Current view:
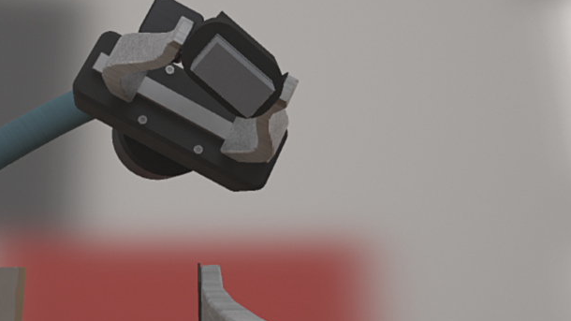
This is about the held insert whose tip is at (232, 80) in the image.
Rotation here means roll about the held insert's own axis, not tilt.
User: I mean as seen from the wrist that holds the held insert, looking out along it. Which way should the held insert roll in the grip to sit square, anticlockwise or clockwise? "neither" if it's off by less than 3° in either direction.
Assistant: Clockwise
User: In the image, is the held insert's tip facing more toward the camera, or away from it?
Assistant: Toward
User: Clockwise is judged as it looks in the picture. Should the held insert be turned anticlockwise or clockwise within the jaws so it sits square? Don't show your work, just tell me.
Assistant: Anticlockwise
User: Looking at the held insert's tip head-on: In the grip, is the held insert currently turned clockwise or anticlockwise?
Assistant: Clockwise
